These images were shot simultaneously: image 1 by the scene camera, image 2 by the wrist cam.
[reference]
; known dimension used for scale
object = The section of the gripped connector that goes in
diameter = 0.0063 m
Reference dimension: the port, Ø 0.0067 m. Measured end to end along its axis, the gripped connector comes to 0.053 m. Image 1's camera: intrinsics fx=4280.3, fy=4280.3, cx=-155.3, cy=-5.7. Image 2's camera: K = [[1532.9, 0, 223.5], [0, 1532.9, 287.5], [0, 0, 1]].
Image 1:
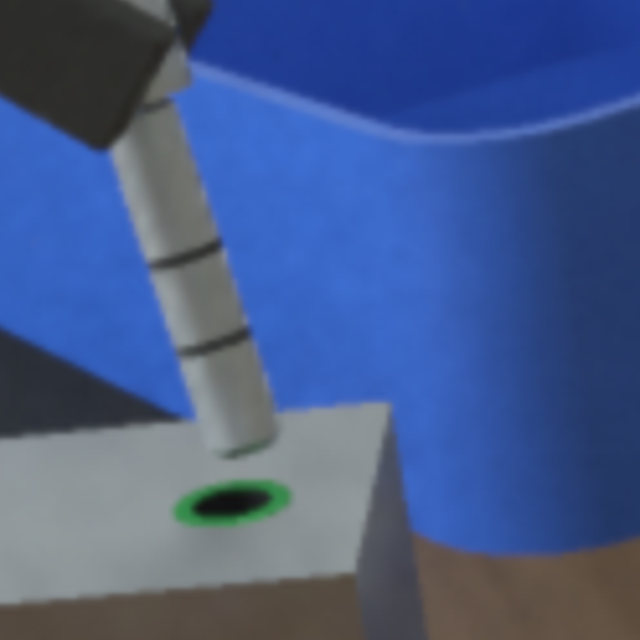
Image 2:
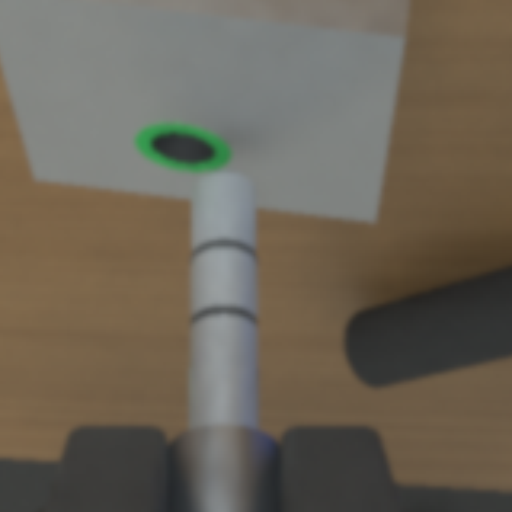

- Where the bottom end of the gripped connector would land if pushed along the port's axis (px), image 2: (228, 159)
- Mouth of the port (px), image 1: (232, 503)
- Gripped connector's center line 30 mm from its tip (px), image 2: (223, 451)

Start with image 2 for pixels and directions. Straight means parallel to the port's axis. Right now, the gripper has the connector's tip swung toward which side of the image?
Left

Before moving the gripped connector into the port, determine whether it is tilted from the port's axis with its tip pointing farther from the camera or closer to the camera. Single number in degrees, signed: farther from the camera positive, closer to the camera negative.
11

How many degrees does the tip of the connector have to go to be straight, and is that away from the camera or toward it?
11°, toward the camera
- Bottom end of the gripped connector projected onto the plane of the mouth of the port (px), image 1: (254, 481)
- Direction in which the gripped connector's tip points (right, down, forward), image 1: [0.31, 0.95, 0.04]
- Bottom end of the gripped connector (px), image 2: (223, 183)
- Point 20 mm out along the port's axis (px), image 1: (193, 270)
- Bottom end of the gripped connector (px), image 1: (249, 450)

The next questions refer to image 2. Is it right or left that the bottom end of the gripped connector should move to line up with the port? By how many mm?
Left, 4.6 mm

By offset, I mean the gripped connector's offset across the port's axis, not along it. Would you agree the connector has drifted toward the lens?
No

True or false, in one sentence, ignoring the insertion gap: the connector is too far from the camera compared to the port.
True, it is too far from the camera.
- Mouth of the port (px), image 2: (183, 148)
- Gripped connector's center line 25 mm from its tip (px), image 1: (153, 160)
